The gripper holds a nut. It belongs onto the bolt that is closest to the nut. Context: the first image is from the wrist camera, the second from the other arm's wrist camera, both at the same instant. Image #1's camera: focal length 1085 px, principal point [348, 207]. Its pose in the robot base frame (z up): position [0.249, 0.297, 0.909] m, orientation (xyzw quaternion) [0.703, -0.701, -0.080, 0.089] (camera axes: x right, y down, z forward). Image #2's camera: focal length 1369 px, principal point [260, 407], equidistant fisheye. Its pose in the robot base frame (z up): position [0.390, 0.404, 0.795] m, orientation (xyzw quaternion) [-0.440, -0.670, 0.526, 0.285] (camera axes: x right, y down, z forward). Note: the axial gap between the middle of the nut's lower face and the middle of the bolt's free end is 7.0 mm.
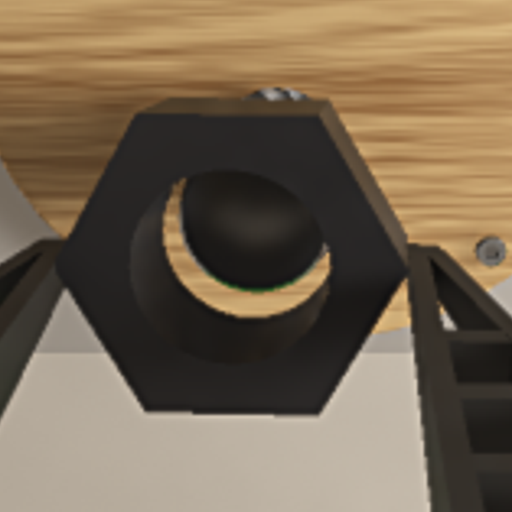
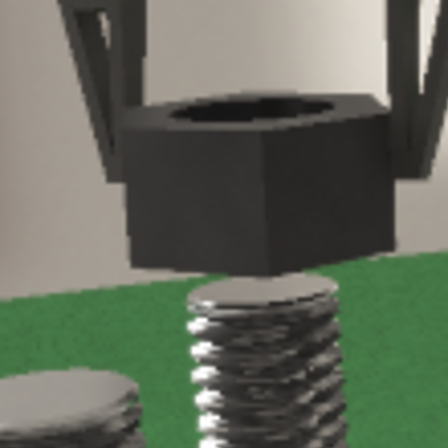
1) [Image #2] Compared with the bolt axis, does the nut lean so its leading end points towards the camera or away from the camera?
away

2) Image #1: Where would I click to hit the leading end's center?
[250, 232]

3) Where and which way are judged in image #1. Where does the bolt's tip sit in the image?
[255, 220]

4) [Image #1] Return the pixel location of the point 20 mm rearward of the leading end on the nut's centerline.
[230, 268]

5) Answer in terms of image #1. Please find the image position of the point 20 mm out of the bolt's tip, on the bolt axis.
[244, 258]

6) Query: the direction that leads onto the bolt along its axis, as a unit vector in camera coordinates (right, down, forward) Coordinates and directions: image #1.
[-0.01, -0.24, 0.97]

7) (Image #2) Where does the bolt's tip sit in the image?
[262, 287]

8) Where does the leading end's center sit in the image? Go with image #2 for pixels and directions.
[259, 242]

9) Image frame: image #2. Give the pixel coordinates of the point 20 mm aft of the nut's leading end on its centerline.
[252, 112]

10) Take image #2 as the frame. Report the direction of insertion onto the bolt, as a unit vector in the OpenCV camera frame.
[0.08, 0.96, 0.28]

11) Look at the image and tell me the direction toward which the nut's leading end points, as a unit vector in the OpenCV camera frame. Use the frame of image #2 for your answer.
[0.05, 0.94, 0.34]

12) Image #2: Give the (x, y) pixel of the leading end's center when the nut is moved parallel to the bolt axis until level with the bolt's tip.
[263, 287]

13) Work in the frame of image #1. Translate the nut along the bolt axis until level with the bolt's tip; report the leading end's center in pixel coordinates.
[254, 220]
